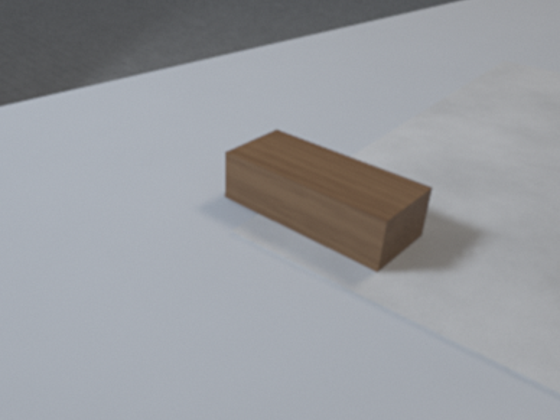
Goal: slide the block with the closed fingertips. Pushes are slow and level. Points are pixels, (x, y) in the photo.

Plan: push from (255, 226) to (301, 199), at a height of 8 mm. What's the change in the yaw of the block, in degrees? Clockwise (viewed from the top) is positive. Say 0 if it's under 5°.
19
